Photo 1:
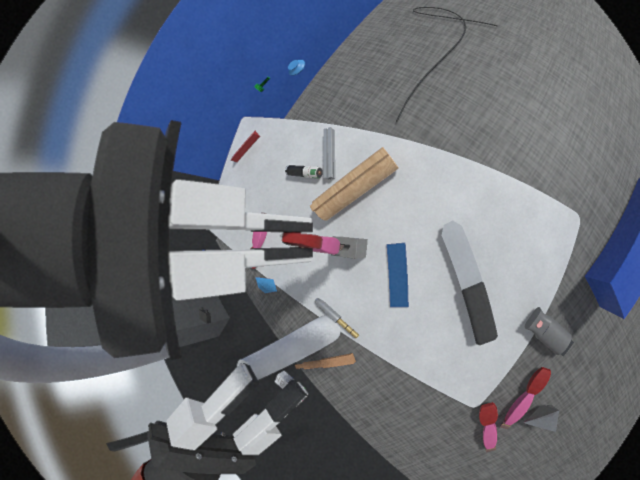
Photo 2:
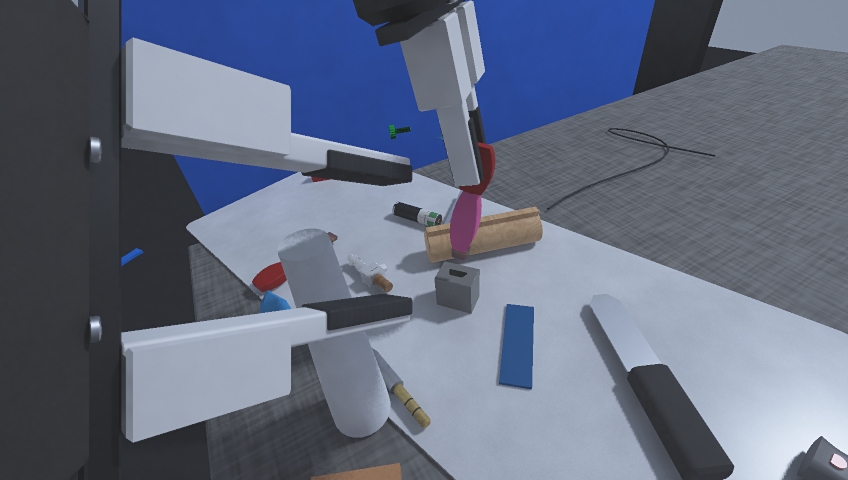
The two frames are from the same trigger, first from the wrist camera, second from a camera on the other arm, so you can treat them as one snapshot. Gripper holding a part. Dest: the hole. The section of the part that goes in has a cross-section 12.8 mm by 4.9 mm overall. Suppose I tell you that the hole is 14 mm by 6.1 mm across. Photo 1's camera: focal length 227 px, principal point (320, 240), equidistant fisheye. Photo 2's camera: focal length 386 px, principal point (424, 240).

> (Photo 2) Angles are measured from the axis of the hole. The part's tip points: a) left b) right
a
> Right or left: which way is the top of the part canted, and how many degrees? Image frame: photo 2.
Right, 10 degrees
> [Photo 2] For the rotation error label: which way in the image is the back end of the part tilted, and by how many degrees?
Right, 10°
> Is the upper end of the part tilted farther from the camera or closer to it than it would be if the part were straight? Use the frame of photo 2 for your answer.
farther
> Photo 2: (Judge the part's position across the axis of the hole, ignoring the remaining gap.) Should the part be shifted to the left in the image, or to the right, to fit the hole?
It should be shifted to the left.
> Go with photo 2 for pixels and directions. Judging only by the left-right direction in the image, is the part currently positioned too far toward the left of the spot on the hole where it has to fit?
No
